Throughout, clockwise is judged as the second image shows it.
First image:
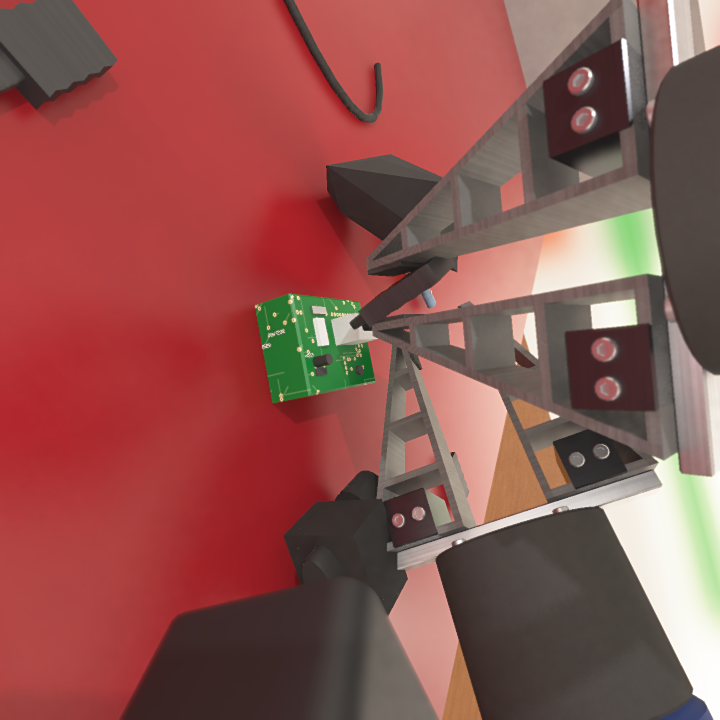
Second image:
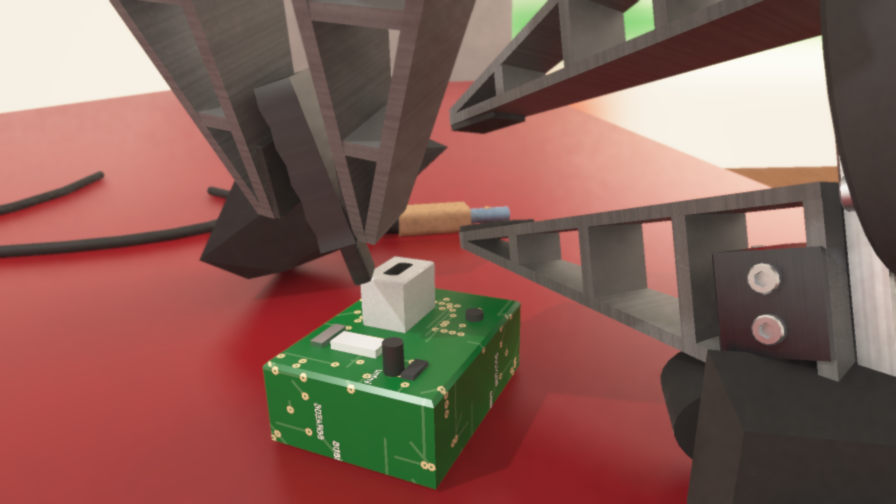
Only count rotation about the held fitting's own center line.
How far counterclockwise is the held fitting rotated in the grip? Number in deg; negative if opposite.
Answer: +26
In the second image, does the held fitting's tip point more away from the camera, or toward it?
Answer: away
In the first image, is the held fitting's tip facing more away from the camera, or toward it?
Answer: away
